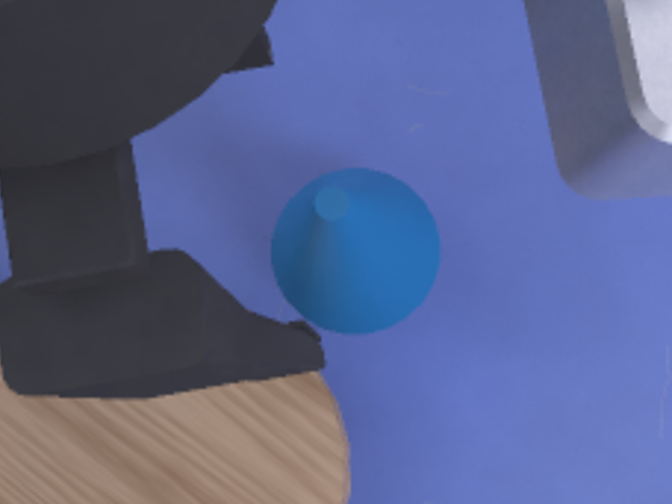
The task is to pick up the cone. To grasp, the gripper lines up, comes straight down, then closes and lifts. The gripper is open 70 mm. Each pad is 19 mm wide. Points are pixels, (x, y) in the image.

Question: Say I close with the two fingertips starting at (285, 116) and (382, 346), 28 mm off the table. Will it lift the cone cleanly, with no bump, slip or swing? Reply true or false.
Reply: true
